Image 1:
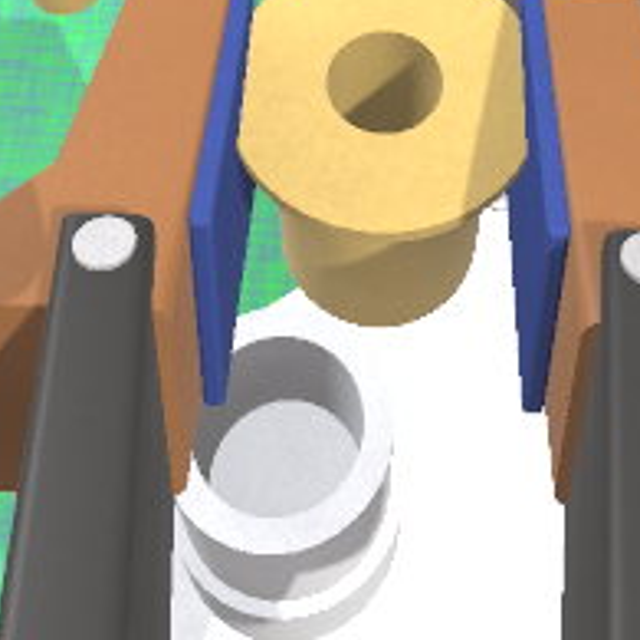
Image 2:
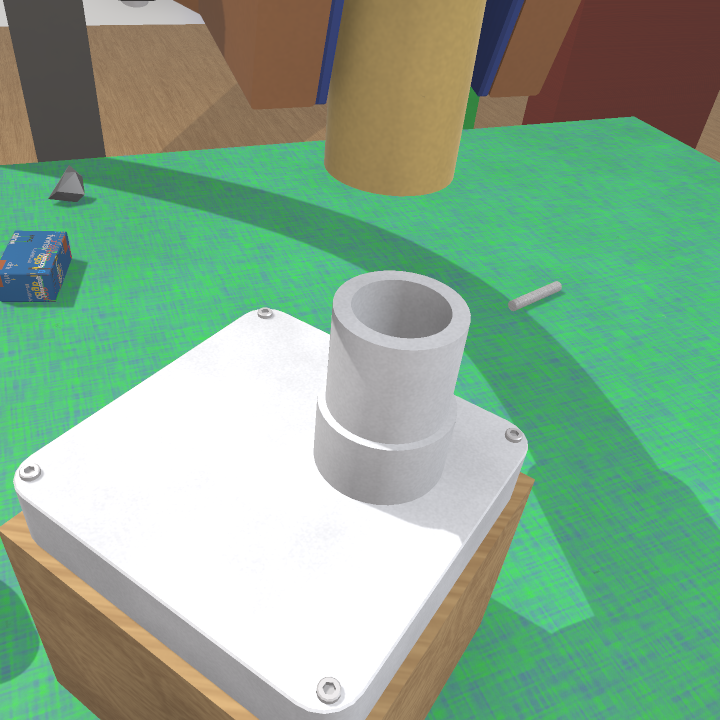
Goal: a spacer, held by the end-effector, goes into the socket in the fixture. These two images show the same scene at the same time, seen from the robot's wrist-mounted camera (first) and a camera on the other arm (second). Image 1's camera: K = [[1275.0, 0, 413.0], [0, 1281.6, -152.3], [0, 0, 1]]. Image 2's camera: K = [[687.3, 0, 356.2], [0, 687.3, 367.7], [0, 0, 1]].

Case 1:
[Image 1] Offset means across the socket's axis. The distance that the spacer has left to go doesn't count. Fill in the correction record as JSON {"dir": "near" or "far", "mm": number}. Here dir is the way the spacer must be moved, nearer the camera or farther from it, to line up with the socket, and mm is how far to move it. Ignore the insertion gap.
{"dir": "near", "mm": 8.3}
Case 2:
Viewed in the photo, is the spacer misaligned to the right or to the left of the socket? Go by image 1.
Right
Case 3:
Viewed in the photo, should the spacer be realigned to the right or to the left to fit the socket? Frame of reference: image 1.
Left
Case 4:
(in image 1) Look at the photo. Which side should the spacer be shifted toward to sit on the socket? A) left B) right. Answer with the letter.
A
